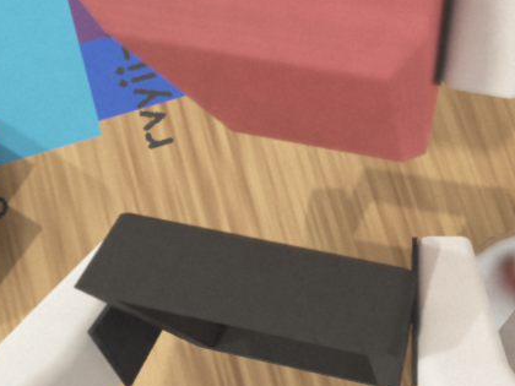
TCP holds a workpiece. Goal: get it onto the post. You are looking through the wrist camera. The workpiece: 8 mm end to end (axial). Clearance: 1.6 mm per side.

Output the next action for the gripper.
Tilt the workpiece's rear end 6° right and 17° to the far side, pivoting on its leading end. Shift the workpiece 5.1 mm left and 25.3 mm to the near side. Then slide it straight on.
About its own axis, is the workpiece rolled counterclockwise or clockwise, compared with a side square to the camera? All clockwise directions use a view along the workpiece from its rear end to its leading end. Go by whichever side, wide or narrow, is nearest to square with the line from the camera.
Counterclockwise
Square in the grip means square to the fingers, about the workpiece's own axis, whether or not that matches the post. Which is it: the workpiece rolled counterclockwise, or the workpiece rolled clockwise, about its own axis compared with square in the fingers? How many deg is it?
2° clockwise
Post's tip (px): (289, 112)
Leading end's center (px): (294, 286)
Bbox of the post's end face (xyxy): [106, 33, 403, 162]
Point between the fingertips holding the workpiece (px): (292, 264)
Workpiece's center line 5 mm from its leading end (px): (280, 324)
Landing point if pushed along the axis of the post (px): (322, 177)
